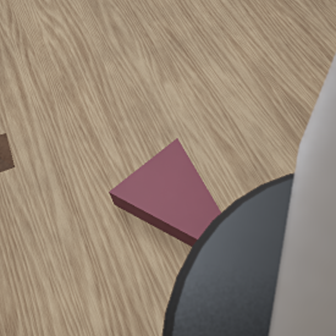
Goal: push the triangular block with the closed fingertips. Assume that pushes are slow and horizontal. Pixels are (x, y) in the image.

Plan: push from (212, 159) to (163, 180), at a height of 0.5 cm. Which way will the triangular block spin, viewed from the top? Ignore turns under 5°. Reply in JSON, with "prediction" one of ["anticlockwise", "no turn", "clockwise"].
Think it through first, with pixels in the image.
In the image, it goes mostly left.
The center of mass is at (178, 202).
The push's line passes above the center of mass.
Pushing left, above the center of mass, turns it counterclockwise.
Answer: {"prediction": "anticlockwise"}
